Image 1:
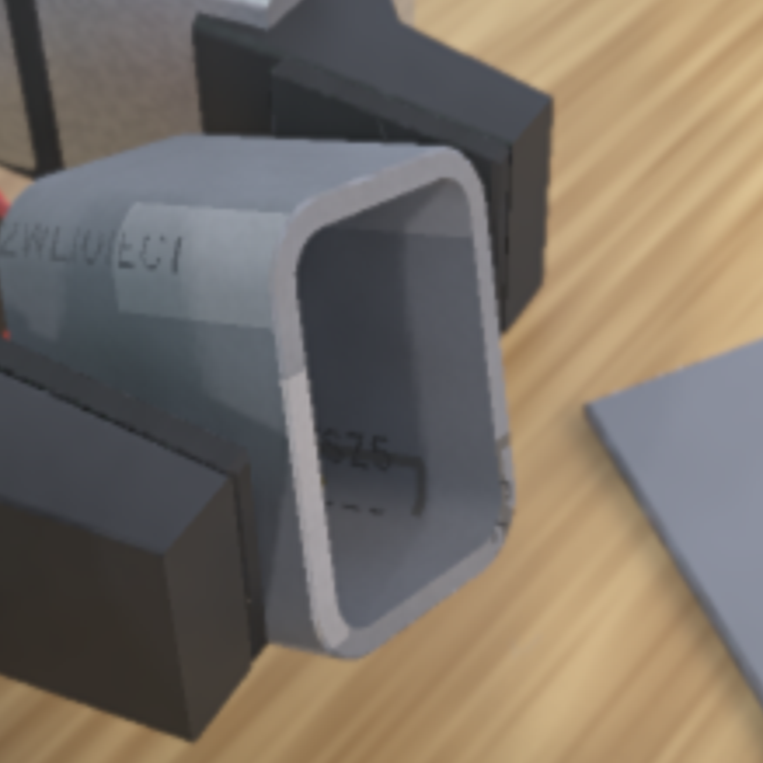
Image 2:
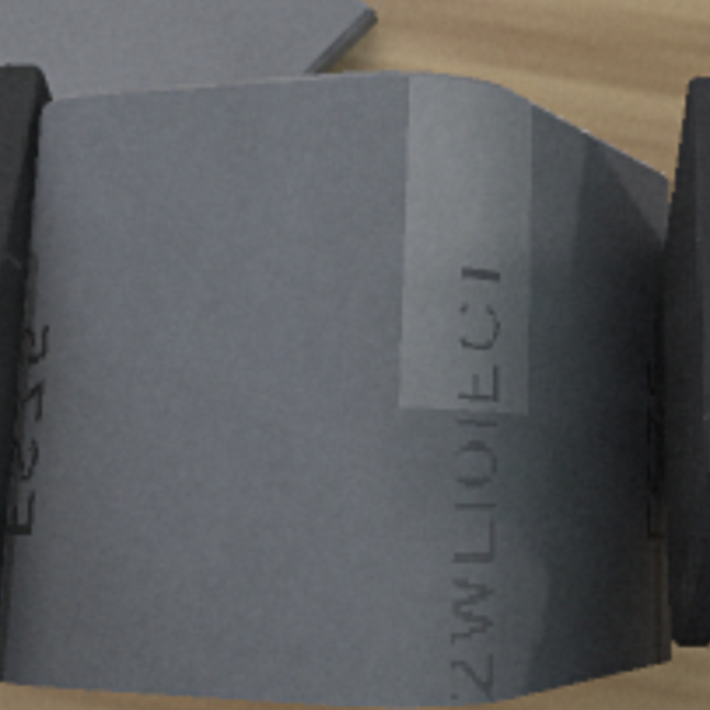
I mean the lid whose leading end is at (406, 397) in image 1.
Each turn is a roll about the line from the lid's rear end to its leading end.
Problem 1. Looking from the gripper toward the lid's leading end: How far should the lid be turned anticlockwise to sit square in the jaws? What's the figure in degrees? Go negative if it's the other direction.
-22
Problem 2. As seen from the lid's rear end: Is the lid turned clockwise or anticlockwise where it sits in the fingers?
Anticlockwise
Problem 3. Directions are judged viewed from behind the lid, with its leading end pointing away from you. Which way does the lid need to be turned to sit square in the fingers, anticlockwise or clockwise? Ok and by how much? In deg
Clockwise, 22°
